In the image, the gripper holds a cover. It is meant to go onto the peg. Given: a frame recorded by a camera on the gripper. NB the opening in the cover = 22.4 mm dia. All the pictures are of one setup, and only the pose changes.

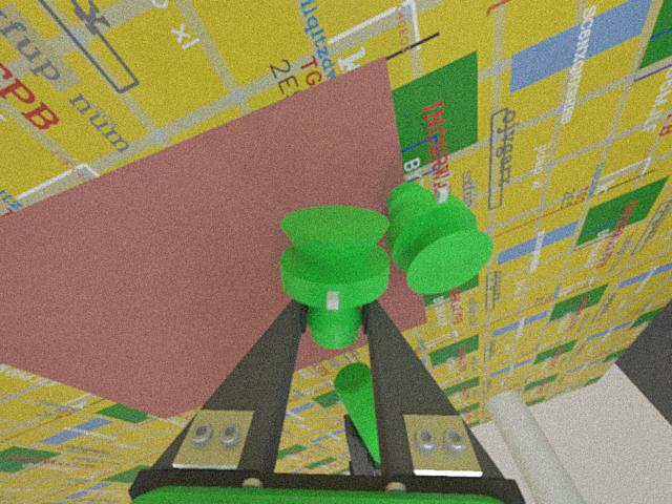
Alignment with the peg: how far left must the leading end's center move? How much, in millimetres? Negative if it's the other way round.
3.1

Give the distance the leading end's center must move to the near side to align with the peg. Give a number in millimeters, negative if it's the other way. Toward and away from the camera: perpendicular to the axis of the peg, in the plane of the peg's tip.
5.8

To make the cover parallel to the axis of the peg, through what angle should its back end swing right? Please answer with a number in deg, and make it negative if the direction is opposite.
-21
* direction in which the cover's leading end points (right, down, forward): [0.00, 0.91, 0.41]

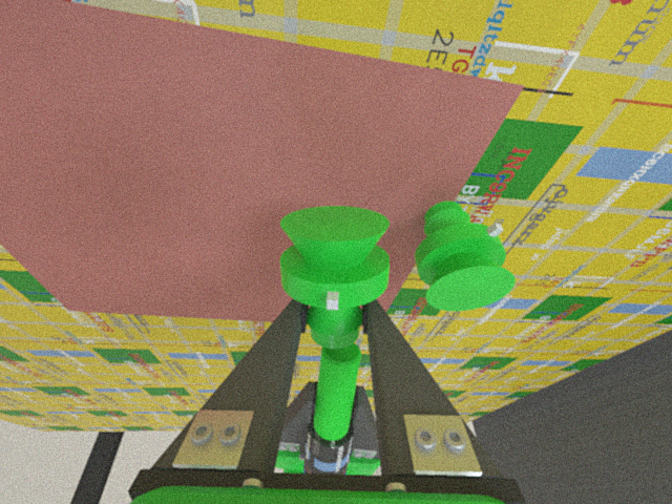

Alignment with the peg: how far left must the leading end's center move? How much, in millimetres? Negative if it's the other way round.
-4.9

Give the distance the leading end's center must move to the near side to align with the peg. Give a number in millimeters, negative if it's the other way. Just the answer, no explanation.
0.4

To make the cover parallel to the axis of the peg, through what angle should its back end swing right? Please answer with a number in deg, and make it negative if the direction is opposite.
6
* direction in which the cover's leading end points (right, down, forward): [0.00, 0.91, 0.41]

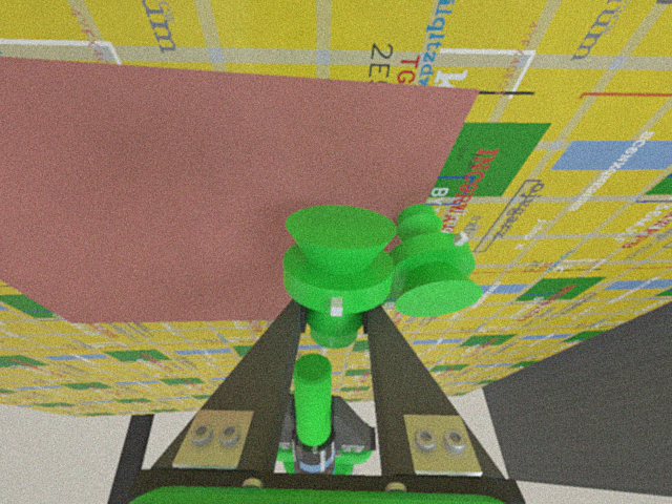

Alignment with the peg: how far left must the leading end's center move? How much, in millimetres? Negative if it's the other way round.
11.7

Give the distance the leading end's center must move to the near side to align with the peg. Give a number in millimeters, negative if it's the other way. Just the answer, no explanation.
3.8

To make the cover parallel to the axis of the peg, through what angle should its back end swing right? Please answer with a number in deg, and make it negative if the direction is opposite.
-2
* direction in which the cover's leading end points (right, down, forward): [-0.06, 0.88, 0.47]

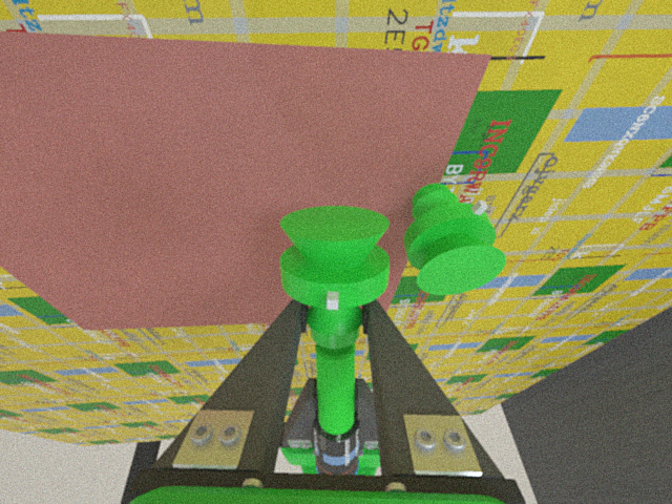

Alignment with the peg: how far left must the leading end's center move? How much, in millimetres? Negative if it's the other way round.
0.0

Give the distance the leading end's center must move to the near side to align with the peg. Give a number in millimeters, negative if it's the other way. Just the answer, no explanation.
-0.1

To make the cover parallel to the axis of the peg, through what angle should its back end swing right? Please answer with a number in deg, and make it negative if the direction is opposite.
-1
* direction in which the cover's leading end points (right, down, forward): [0.00, 0.91, 0.41]

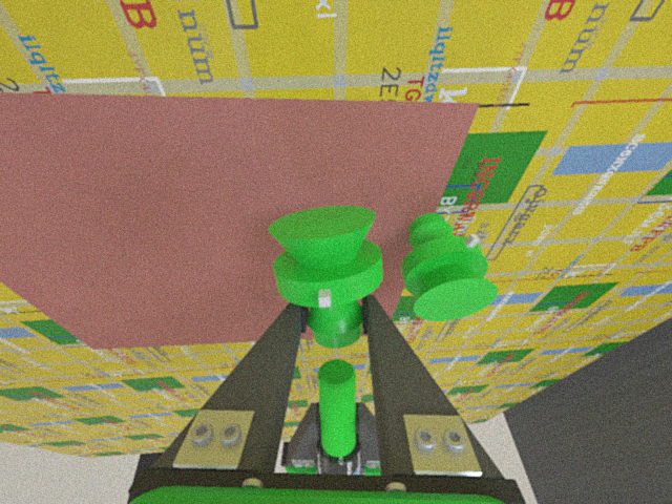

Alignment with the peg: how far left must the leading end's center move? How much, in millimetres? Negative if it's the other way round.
1.3

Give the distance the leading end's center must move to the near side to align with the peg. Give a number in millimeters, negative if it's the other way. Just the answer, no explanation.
-1.3

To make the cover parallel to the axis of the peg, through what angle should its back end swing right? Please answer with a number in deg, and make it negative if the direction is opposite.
5
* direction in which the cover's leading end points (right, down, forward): [0.12, 0.92, 0.39]
